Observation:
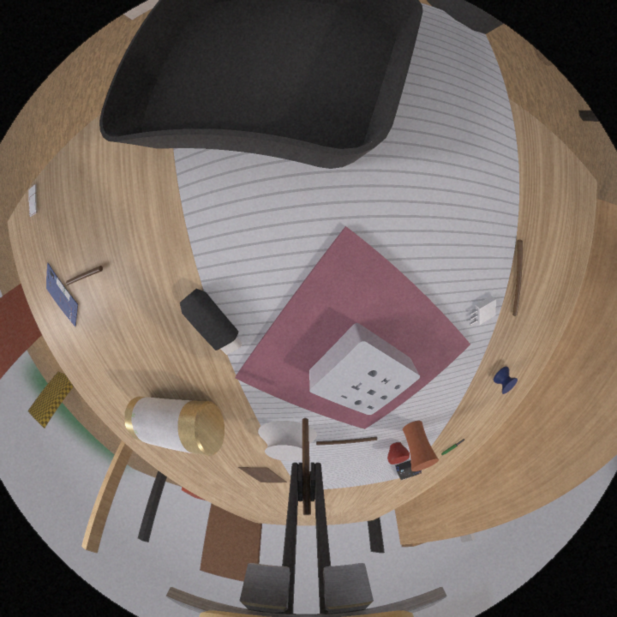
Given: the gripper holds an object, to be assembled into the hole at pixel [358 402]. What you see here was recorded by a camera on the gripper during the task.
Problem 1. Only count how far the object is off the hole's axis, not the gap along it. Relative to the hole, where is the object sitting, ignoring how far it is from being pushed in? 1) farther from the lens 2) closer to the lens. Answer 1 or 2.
1
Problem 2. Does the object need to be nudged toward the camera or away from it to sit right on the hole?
Toward it
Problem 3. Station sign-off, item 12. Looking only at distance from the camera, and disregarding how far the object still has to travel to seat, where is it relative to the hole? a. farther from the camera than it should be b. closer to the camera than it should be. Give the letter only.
a
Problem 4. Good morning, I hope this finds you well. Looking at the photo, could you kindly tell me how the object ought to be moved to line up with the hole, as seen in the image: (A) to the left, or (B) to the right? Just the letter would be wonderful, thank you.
B
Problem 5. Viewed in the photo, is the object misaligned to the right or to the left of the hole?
Left
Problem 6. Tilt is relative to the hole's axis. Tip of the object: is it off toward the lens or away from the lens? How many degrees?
Toward the lens, 2°
